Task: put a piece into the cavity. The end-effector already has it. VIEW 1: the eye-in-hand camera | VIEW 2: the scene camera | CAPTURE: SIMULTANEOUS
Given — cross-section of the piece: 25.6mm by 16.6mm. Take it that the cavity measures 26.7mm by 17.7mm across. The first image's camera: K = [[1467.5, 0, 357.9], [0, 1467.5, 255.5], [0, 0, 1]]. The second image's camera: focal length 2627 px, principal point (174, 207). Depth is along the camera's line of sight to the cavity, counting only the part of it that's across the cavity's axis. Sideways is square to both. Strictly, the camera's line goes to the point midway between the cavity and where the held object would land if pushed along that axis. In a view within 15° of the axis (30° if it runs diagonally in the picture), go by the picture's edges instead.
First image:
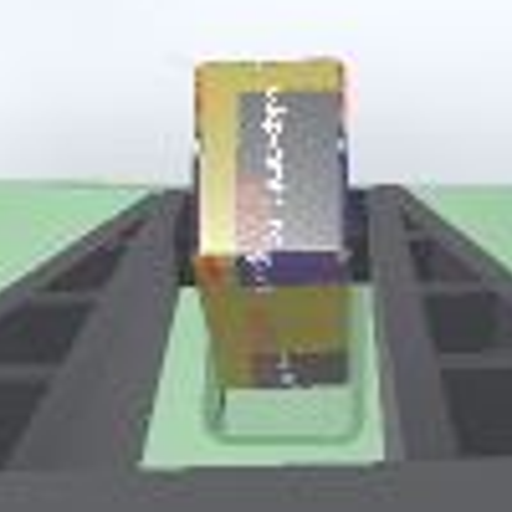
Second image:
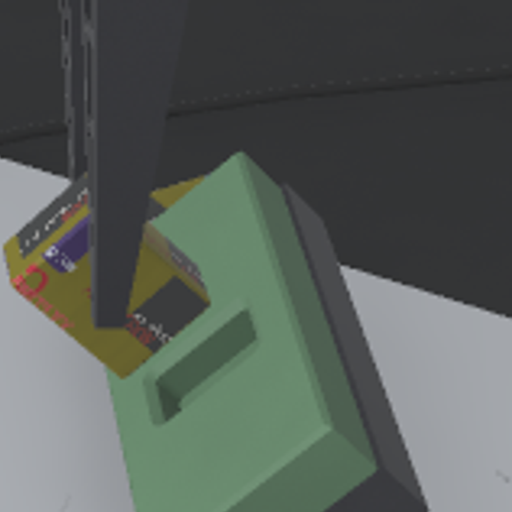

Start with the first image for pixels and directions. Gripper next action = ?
It's lined up and straight, so push it straight in.
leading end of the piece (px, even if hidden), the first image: (283, 298)
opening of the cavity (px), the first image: (286, 338)
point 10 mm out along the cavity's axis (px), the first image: (284, 307)
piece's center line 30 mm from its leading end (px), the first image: (272, 179)
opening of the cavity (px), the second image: (201, 360)
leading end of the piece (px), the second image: (162, 324)
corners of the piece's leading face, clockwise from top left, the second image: (115, 340), (197, 270), (210, 306), (126, 378)
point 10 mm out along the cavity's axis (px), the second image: (170, 333)
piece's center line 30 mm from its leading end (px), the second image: (66, 241)
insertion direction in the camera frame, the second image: [0.65, 0.61, 0.46]
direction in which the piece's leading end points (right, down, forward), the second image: [0.66, 0.59, 0.47]
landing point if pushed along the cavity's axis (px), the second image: (201, 359)
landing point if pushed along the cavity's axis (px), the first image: (286, 339)
